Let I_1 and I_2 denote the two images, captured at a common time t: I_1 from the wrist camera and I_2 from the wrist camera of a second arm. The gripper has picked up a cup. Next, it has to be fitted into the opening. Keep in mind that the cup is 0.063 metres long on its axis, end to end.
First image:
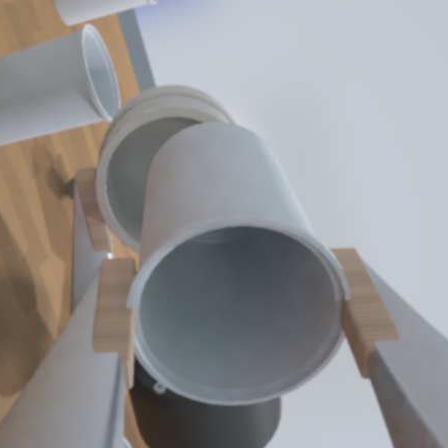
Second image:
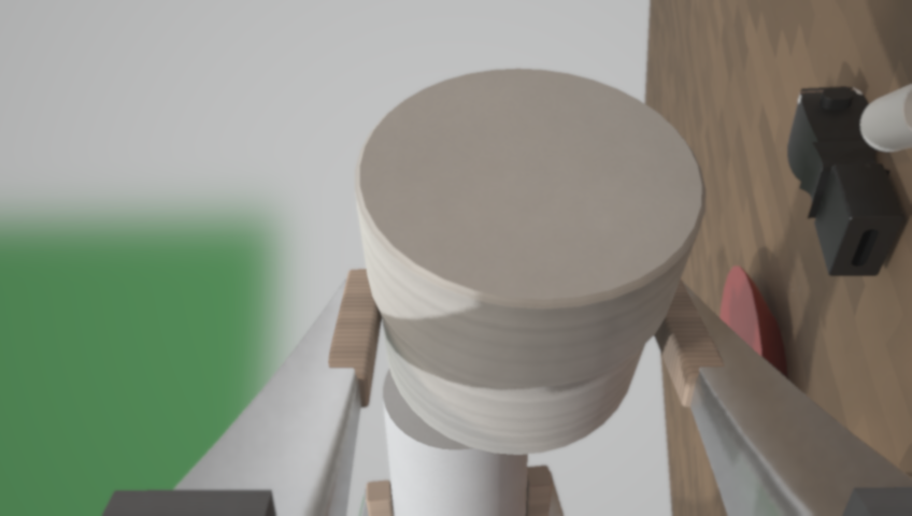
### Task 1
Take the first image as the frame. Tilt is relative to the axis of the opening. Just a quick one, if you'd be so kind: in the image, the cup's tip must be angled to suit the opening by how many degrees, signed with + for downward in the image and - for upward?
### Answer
+9°
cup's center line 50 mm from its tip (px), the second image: (459, 495)
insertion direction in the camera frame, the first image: [-0.01, -0.34, 0.94]
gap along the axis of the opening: 30.6 mm
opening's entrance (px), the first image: (175, 187)
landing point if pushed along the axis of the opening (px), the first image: (206, 162)
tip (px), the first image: (214, 186)
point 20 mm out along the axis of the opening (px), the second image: (504, 388)
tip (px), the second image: (456, 386)
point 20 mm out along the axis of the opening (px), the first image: (176, 204)
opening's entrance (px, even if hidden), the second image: (510, 339)
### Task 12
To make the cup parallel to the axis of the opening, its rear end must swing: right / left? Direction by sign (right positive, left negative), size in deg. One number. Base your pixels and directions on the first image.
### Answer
0
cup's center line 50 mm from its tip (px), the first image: (231, 283)
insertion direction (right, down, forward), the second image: [0.00, -0.66, -0.76]
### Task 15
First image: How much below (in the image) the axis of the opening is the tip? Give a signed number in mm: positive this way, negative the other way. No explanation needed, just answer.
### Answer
-8.2
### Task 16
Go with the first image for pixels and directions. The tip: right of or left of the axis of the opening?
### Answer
right
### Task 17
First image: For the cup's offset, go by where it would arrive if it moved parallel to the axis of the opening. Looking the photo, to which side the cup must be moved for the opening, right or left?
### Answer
Left
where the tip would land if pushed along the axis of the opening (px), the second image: (457, 313)
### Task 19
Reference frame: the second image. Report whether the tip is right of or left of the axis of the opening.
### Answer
left
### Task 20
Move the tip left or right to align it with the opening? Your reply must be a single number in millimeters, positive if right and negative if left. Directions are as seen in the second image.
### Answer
11.5
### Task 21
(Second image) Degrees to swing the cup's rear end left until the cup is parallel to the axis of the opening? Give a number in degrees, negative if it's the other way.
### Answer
2
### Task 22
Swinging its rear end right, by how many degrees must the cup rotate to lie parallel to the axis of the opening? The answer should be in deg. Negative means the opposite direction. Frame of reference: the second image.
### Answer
-2
